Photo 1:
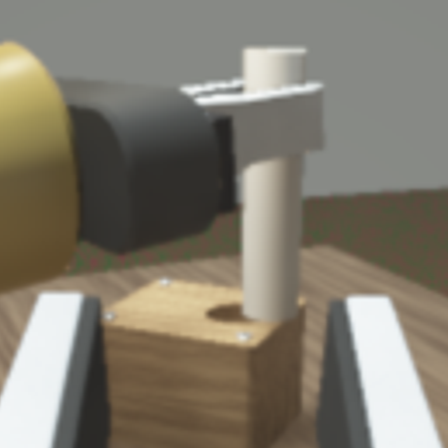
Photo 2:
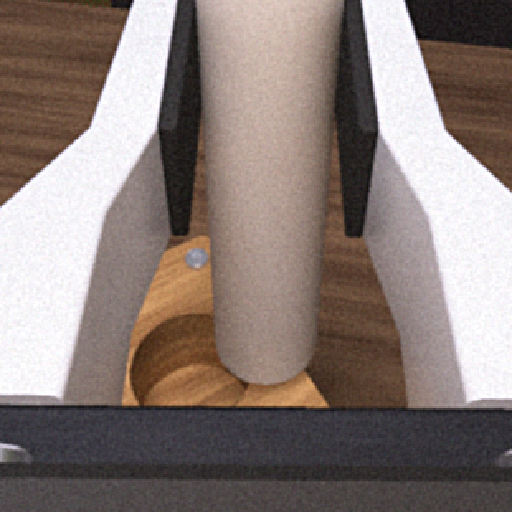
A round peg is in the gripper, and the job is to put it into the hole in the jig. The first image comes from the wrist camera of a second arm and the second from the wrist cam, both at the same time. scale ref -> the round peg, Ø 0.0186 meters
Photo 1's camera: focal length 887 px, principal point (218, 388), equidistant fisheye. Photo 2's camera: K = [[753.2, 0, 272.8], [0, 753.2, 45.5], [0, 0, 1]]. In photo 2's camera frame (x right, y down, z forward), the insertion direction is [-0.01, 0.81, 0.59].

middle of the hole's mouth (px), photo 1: (237, 313)
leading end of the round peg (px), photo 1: (270, 312)
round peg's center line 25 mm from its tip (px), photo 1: (272, 238)
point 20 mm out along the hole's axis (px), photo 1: (237, 256)
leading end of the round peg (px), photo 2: (265, 336)
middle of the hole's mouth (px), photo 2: (191, 367)
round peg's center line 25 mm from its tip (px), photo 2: (266, 247)
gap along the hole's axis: 3.5 mm
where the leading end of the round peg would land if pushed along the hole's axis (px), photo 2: (265, 347)
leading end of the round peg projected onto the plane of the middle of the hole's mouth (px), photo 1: (270, 322)

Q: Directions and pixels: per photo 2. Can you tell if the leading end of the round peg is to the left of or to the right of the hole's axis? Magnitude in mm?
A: right, 13.7 mm

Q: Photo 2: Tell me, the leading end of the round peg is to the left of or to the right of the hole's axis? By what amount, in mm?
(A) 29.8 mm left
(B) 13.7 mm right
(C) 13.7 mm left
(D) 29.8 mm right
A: B

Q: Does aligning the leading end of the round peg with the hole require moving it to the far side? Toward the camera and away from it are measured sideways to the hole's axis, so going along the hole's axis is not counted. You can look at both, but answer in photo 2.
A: no

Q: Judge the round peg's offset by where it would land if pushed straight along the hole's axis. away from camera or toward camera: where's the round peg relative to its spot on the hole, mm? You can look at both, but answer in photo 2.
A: away from camera, 2.9 mm

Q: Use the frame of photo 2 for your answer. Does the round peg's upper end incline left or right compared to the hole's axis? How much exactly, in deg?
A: 0°
